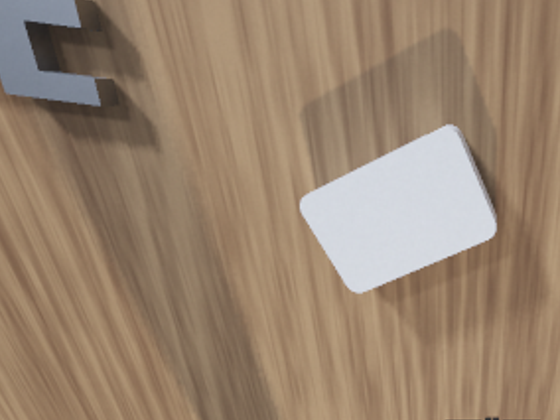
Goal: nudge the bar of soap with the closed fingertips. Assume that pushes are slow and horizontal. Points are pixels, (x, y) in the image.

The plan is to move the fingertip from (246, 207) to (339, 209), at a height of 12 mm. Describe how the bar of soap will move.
It slides along with almost no turn.
